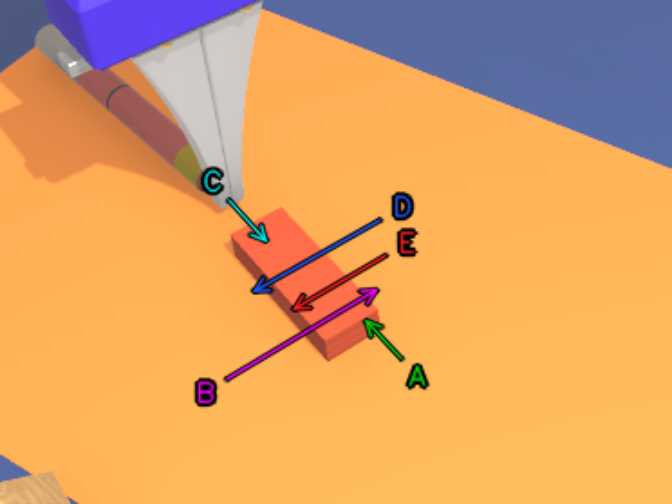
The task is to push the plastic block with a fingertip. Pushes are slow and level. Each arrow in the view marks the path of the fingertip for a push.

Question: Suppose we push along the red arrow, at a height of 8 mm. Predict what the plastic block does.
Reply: It slides, and turns clockwise by about 40° (seen from above).

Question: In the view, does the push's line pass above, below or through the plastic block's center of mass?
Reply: Below it

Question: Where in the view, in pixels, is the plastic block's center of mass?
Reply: (303, 281)

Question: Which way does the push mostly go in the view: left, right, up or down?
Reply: left

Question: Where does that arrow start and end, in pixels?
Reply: From (386, 255) to (294, 308)
